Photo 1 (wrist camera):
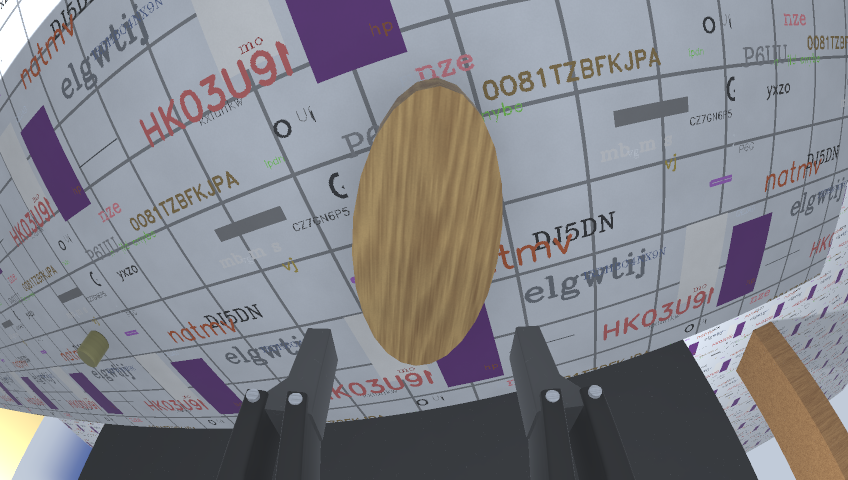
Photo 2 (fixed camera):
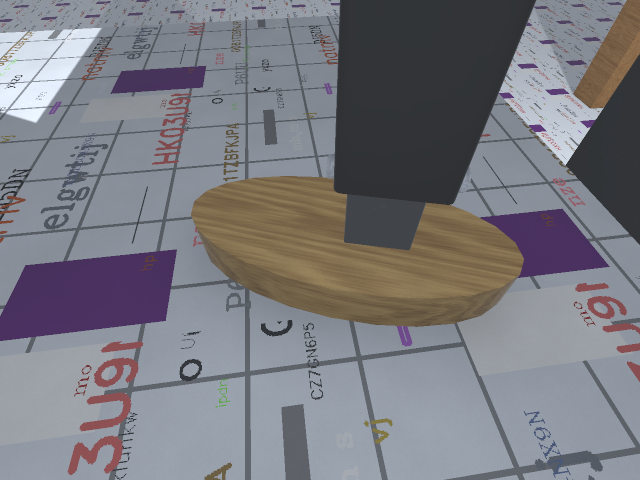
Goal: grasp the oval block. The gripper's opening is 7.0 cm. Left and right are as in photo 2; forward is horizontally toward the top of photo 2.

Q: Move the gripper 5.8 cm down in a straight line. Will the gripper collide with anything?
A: Yes.
